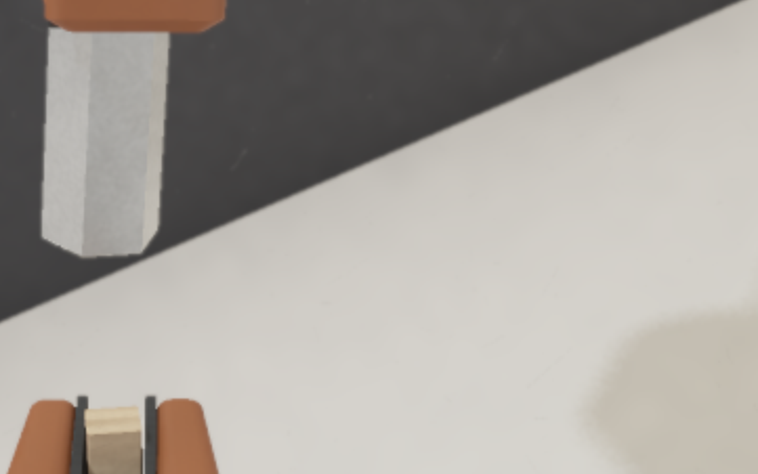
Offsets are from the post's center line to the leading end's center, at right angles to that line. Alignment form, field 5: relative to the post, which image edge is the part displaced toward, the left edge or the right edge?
Left edge

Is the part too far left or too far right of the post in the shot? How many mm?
Left, 1.0 mm

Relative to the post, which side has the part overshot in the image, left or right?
Left

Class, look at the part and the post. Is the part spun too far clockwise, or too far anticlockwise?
anticlockwise

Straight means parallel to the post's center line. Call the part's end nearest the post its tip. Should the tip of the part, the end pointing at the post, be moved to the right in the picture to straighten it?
Yes

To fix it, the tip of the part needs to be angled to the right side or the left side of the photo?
It needs to be angled to the right side.

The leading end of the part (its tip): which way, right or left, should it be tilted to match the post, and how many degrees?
Right, 4°

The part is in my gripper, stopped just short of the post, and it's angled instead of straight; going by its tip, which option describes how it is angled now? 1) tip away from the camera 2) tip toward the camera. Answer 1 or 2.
1

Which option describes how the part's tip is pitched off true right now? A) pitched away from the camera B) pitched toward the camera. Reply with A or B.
A

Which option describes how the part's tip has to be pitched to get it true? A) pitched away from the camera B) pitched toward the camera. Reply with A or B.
B
